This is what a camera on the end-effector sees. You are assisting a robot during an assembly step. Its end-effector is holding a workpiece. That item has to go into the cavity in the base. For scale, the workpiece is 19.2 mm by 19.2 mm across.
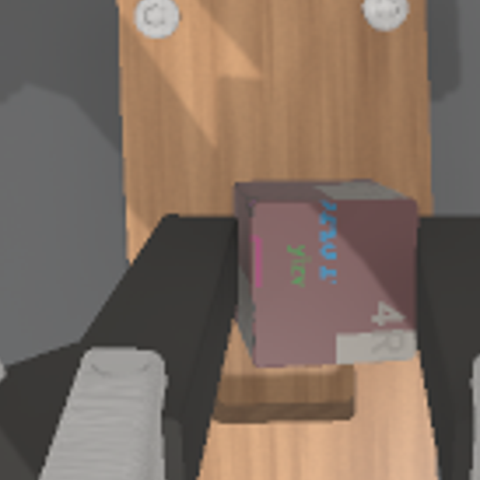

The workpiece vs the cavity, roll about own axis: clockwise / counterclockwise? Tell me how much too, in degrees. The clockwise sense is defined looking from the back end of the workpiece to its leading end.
2° clockwise
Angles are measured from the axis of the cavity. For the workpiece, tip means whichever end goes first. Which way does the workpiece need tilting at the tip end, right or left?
Right
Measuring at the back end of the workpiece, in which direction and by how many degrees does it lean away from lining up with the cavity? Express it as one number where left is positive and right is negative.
-11°
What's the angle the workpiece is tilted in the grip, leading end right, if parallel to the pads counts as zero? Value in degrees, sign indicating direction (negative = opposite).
-11
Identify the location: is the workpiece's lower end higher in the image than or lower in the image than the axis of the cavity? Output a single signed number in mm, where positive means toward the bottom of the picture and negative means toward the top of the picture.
-15.0
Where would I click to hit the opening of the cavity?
(280, 354)
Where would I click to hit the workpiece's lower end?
(304, 251)
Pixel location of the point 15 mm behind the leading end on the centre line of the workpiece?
(325, 273)
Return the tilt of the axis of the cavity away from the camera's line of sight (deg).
16
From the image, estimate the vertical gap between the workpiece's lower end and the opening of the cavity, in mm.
2.8
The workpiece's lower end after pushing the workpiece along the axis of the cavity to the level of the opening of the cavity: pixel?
(305, 248)
